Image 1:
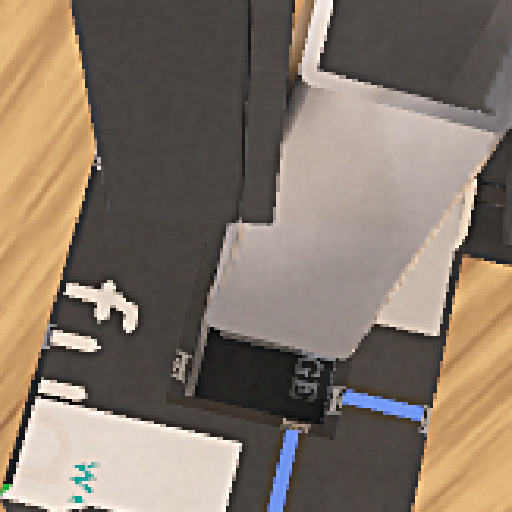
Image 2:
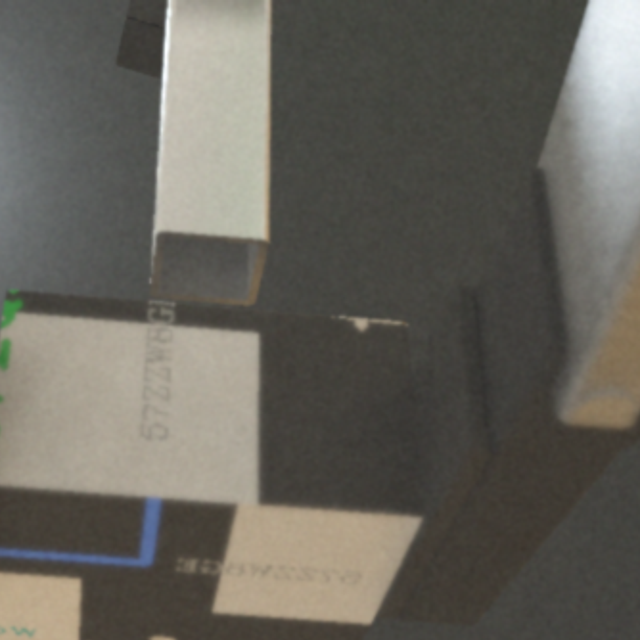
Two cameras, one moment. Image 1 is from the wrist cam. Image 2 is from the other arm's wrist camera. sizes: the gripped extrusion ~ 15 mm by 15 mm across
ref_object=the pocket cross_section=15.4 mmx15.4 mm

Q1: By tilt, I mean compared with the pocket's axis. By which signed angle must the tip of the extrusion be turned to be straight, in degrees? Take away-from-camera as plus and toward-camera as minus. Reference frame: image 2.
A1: -5°
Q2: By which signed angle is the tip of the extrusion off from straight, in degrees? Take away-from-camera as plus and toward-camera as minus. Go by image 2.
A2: +5°
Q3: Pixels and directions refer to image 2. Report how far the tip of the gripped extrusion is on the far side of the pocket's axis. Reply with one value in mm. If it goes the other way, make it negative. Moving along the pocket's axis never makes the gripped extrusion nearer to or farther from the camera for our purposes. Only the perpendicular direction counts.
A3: -1.4
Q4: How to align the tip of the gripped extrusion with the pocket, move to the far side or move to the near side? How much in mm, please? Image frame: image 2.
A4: far side, 1.4 mm
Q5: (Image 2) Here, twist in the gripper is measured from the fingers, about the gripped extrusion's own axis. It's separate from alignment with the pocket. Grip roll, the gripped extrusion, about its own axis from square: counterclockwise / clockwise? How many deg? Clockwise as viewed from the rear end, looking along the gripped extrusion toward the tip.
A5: clockwise, 8 degrees
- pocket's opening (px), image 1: (268, 338)
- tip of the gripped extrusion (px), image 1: (294, 272)
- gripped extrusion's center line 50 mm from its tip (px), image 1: (378, 102)
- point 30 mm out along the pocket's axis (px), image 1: (279, 256)
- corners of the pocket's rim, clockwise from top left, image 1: (216, 256), (352, 287), (322, 422), (183, 390)
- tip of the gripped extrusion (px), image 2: (207, 269)
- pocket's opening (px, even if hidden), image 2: (189, 397)
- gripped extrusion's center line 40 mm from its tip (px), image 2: (215, 54)
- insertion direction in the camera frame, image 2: [-0.04, 0.85, -0.53]
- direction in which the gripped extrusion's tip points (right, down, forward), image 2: [-0.04, 0.89, -0.45]
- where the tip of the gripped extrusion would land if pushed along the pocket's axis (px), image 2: (203, 391)
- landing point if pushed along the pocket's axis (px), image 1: (285, 327)
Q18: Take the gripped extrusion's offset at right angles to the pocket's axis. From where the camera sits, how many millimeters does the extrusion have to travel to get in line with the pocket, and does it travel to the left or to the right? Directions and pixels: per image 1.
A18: 1.6 mm, to the left
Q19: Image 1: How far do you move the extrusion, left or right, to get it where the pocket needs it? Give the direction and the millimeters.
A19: 1.6 mm left
